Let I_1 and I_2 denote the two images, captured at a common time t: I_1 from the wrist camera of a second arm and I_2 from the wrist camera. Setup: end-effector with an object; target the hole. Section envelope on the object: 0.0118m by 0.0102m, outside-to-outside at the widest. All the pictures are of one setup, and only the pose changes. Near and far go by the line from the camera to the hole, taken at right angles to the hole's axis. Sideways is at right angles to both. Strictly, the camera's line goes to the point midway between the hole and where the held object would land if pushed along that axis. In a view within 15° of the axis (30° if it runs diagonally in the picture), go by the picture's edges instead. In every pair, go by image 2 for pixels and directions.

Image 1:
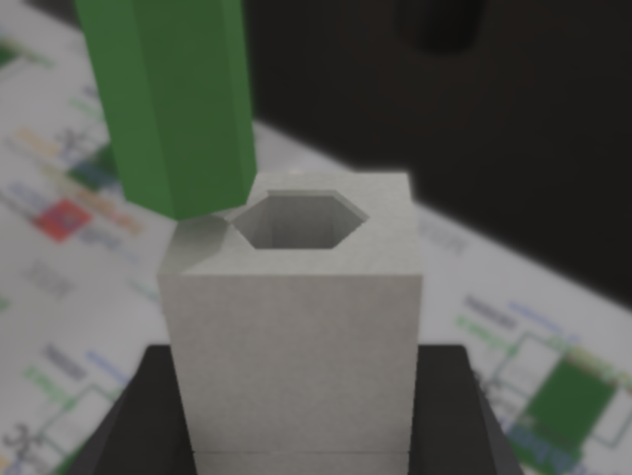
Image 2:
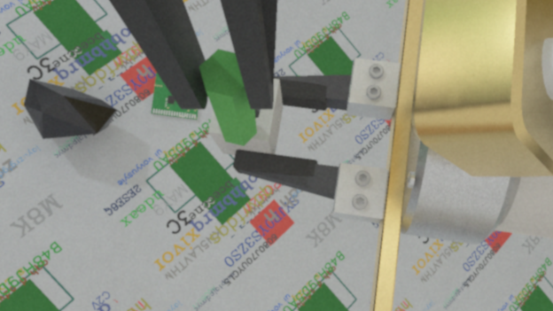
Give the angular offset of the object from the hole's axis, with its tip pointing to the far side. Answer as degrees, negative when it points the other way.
2.0

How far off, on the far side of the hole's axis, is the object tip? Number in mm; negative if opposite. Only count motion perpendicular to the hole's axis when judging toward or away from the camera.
-7.6

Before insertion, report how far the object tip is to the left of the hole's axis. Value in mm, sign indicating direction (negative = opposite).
4.4

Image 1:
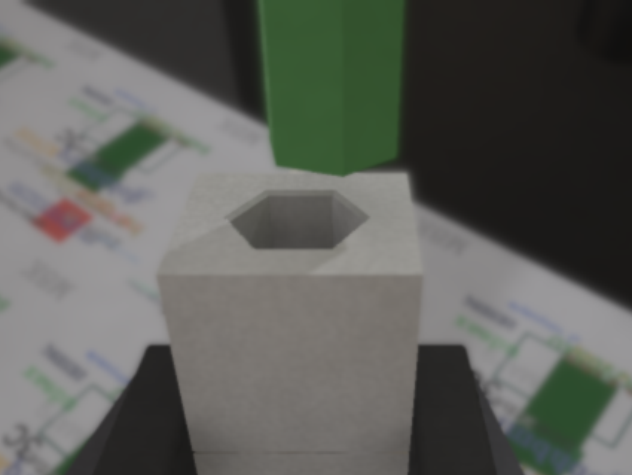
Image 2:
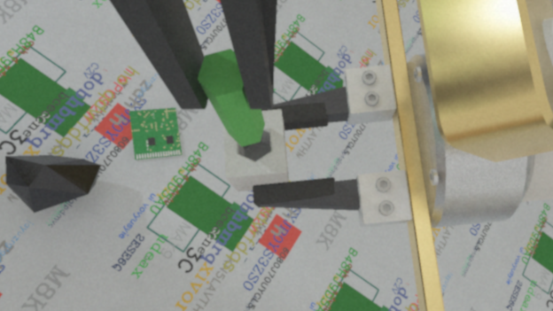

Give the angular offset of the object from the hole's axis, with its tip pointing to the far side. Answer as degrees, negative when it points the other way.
0.0

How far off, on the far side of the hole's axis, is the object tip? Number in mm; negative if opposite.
3.4

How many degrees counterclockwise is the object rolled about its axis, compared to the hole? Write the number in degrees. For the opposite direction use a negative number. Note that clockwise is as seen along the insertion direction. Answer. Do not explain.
-19.5

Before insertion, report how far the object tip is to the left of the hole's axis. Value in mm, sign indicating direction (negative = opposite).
0.4

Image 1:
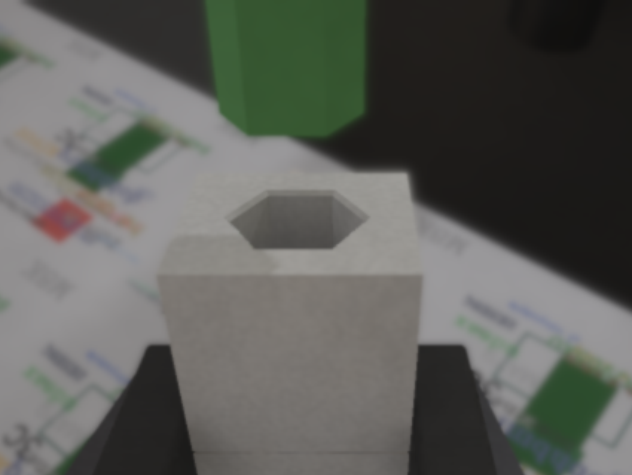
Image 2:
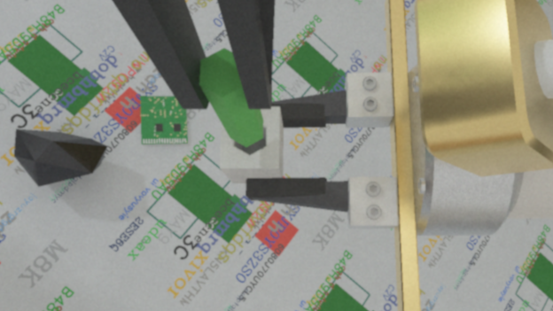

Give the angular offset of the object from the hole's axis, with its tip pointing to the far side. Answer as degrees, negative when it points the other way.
0.0

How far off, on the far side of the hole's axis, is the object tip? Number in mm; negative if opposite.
0.0

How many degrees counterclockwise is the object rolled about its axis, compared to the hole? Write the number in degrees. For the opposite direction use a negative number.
0.0

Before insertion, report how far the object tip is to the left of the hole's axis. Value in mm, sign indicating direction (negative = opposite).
0.0

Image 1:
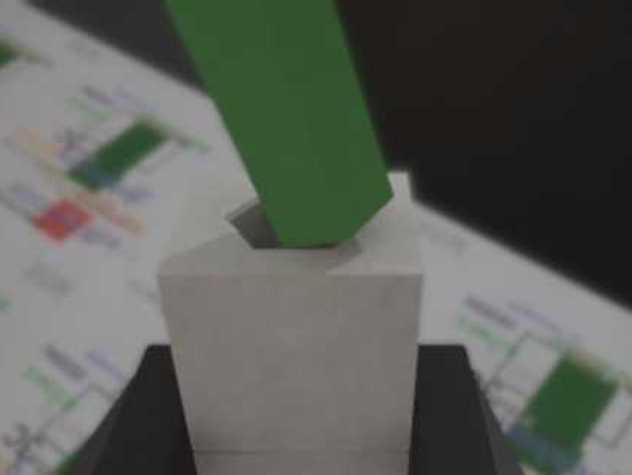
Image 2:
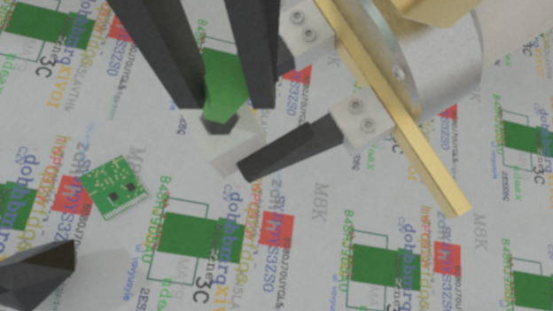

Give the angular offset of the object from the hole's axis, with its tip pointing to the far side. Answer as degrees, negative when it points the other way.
18.1

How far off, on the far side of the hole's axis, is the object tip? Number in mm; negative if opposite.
3.0

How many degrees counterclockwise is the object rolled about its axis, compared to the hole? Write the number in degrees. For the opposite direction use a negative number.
-13.0

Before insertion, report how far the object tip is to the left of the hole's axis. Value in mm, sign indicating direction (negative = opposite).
-1.6

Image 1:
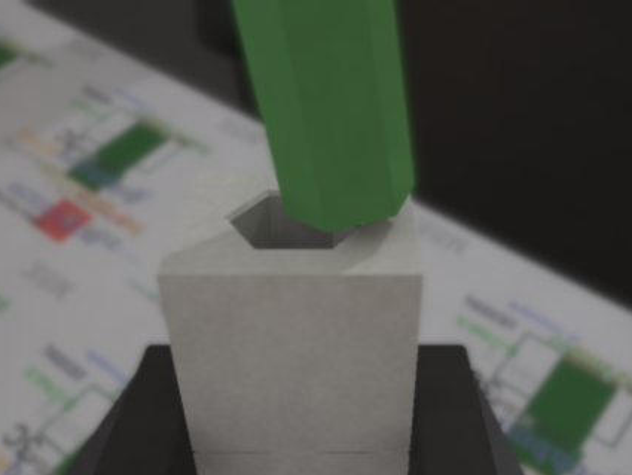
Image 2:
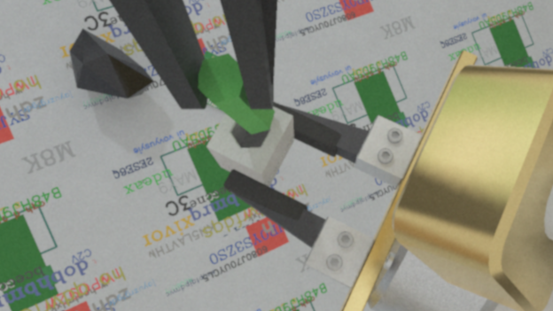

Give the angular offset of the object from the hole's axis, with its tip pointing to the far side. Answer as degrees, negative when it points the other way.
6.4

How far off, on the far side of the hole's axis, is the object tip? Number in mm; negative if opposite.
3.5

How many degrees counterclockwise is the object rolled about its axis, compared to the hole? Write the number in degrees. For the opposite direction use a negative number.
10.5

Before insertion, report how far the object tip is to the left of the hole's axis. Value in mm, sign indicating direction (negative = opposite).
-3.3
